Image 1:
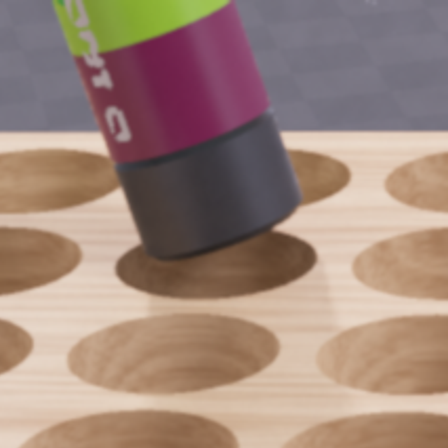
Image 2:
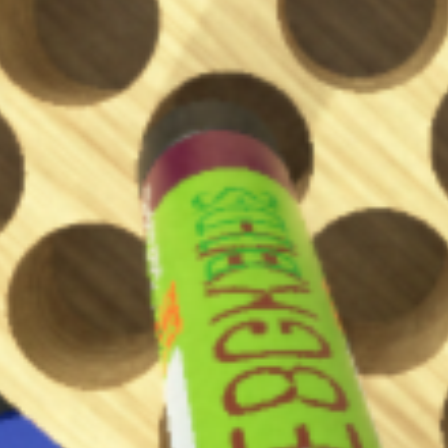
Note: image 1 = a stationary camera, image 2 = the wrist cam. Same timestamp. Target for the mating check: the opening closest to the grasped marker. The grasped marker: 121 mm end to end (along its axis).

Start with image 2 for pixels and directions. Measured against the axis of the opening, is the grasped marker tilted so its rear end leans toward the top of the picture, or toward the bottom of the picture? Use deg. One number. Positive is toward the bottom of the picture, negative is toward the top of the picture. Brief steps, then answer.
Leading end at (209,166)
50 mm back along its center line: (250,342)
If it were straight, that would be at (174,218)
The difference has a component of 128.1 px toward the bottom of the picture
At about 9.64 px/mm, that's 128.1 / 9.64 = 13.3 mm
Its rear end leans asin(13.3 / 50) = 15° that way, so its leading end points toward the top of the picture
So: 15
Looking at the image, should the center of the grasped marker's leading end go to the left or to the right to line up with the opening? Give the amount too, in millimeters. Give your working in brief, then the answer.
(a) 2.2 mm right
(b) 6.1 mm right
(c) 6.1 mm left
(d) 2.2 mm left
Leading end at (209,166), opening at (227,157)
Gap along the axis ≈ 2.7 mm
Pushed straight in, it lands at (210,164)
Its miss has a component of 16.7 px to the left
Scale that way ≈ 7.63 px/mm
Offset = 16.7 / 7.63 = 2.2 mm
So: a
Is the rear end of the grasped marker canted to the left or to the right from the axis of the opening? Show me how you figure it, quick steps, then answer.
Leading end at (209,166)
50 mm back along its center line: (250,342)
If it were straight, that would be at (174,218)
The difference has a component of 73.2 px to the right
At about 9.78 px/mm, that's 73.2 / 9.78 = 7.5 mm
Its rear end leans asin(7.5 / 50) = 9° that way, so its leading end points to the left
So: right
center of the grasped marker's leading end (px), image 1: (226,232)
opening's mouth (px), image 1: (216,262)
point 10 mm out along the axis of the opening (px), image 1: (209,177)
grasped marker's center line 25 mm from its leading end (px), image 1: (150,20)
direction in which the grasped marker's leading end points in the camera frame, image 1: [0.32, 0.89, 0.32]
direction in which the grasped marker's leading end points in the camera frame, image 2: [-0.16, -0.39, 0.91]
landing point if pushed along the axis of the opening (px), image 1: (228,255)
